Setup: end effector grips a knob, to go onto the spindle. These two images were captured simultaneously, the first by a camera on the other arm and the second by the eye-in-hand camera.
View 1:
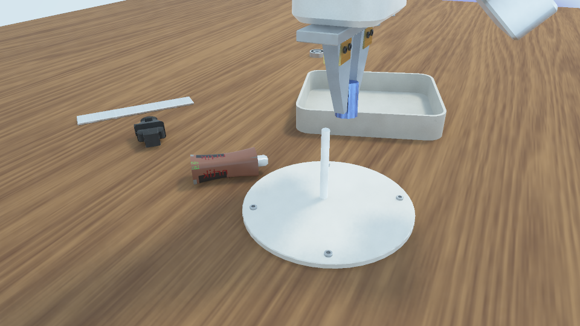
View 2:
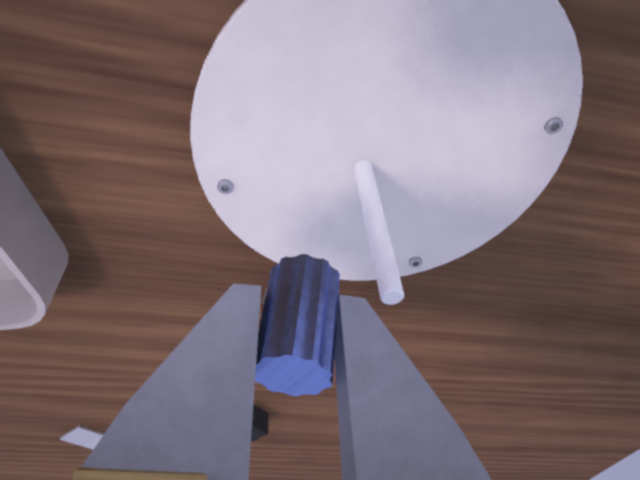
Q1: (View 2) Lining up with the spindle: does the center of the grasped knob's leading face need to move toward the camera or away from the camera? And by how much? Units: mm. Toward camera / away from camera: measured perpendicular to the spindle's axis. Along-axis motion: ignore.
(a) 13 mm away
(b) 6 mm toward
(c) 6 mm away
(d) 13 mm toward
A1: a

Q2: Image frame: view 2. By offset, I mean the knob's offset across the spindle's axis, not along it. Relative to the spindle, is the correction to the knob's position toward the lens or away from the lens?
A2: Away from the lens

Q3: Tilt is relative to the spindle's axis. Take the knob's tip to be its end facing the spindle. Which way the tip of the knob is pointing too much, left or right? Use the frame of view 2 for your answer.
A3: It points too much to the right.

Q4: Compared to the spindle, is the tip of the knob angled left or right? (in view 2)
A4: Right.

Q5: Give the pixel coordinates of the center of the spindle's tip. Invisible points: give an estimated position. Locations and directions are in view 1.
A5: [325, 129]

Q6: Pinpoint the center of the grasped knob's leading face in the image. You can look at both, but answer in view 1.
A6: [346, 115]

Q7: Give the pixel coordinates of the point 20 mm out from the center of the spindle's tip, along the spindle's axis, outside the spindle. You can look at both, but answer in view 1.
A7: [326, 100]

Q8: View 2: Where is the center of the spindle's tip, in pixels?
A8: [392, 298]

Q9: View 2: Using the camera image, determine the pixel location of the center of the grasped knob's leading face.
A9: [305, 277]

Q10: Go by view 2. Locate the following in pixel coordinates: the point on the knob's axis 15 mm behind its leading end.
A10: [297, 337]

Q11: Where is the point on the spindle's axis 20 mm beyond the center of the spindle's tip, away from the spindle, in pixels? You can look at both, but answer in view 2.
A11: [410, 374]

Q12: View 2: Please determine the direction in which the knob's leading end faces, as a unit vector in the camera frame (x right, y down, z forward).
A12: [0.09, -0.72, 0.69]

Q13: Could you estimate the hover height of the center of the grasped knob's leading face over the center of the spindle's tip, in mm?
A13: 2

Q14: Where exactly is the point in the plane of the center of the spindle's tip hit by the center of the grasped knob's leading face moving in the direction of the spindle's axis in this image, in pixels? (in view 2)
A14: [305, 272]

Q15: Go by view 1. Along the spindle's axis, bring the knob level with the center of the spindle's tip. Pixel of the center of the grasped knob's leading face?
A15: [345, 118]

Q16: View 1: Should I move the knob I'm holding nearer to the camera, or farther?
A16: I should move it nearer.

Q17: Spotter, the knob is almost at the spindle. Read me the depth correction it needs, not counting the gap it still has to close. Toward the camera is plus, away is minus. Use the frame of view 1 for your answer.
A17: +19 mm
